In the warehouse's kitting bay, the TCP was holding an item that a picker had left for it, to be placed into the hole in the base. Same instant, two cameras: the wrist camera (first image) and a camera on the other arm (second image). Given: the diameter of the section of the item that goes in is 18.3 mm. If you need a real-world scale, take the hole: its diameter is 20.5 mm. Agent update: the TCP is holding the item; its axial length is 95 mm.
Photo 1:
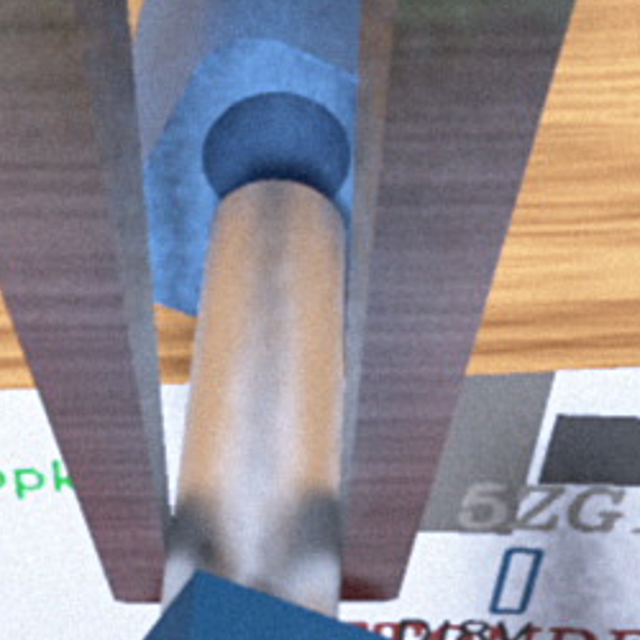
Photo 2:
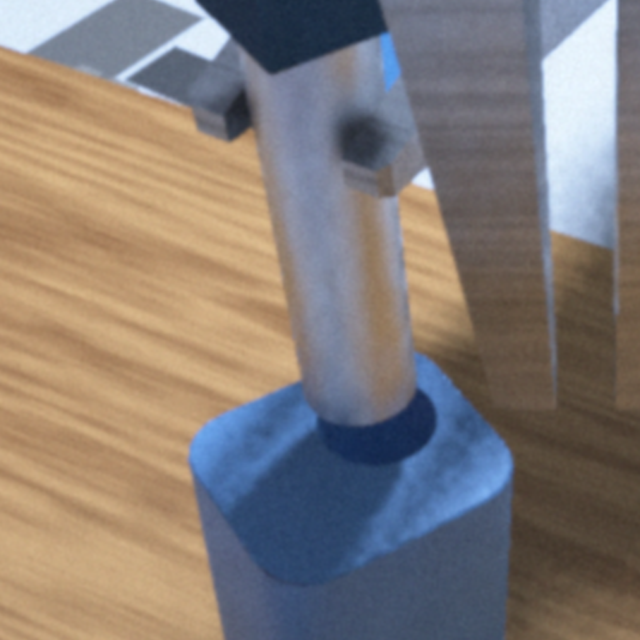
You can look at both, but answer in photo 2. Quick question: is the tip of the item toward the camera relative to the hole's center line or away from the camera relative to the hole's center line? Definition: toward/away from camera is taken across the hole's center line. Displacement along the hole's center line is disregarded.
toward
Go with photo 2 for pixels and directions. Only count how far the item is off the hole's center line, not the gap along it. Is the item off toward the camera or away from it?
toward
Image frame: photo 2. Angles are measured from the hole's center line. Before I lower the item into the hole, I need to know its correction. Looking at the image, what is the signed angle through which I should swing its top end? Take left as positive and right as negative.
-3°
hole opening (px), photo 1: (276, 159)
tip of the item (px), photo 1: (276, 238)
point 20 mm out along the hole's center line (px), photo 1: (277, 245)
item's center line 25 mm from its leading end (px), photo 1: (267, 364)
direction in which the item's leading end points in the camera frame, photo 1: [0.06, -0.75, 0.66]
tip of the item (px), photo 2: (360, 383)
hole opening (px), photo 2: (377, 419)
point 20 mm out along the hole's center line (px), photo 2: (372, 335)
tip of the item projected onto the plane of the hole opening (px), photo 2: (363, 435)
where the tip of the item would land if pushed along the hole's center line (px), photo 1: (275, 184)
